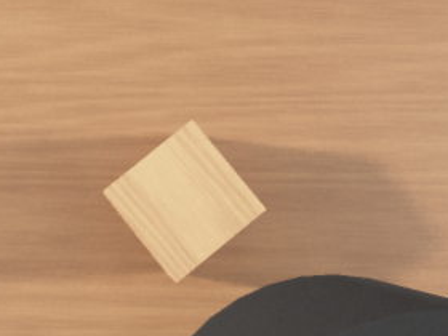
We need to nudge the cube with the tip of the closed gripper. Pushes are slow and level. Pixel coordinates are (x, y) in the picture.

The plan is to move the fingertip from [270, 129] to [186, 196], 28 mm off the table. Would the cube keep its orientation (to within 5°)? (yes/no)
yes
